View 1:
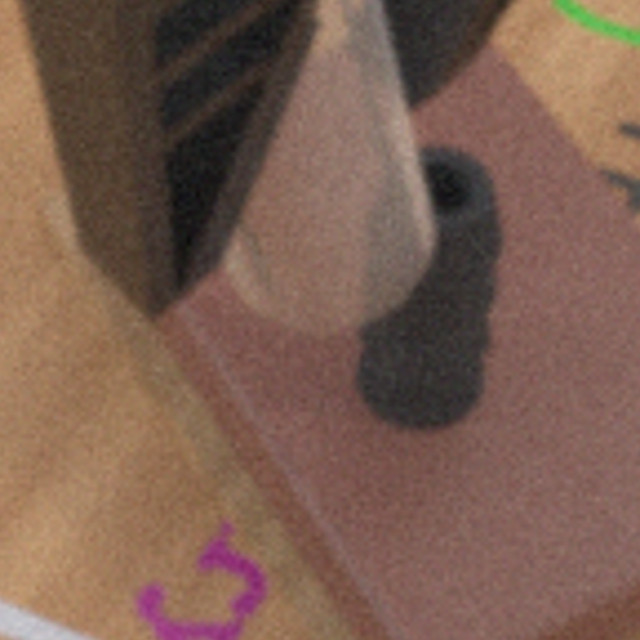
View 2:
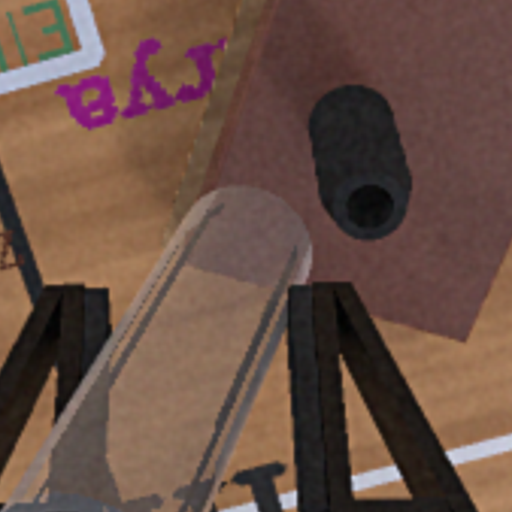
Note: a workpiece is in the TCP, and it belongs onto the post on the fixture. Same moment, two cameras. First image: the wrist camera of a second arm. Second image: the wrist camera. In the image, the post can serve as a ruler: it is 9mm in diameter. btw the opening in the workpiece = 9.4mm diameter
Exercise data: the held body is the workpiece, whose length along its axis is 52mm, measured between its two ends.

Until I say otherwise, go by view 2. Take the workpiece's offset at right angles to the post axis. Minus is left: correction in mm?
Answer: 11.8 mm
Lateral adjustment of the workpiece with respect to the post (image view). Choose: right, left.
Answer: Right
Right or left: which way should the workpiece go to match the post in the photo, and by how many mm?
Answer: Right, 11.8 mm
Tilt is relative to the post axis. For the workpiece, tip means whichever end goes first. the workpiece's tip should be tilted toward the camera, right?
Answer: yes
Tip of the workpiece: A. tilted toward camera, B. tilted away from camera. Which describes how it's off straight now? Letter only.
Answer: B
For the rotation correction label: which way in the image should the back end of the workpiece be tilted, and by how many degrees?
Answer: Right, 13°
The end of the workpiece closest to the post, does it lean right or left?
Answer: It leans right.
